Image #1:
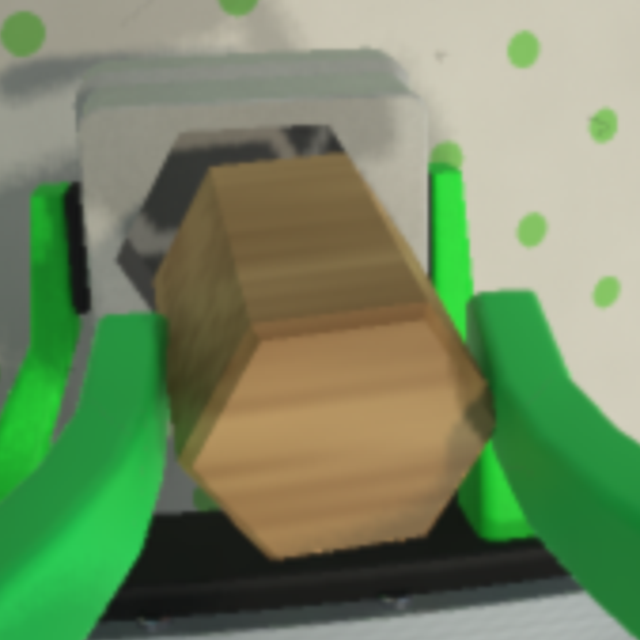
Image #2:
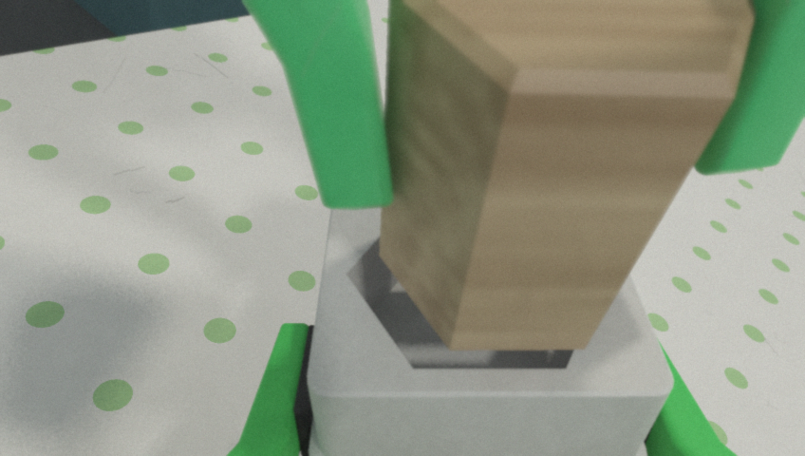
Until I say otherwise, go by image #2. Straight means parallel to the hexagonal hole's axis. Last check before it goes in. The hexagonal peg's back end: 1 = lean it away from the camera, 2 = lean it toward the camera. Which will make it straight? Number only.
1
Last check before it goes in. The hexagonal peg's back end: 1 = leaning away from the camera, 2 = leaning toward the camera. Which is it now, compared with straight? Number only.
2
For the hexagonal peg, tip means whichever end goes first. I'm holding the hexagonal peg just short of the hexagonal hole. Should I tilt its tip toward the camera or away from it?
Toward the camera.
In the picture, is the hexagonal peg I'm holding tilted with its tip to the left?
Yes
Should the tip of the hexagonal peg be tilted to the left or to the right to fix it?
The tip should be tilted to the right.
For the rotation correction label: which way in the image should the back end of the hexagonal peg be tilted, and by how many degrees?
Left, 5°
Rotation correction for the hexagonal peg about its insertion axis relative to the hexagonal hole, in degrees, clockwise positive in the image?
+2
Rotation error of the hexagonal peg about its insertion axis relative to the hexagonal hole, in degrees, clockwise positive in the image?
-2
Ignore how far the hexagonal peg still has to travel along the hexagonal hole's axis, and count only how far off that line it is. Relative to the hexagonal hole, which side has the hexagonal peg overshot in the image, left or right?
Right
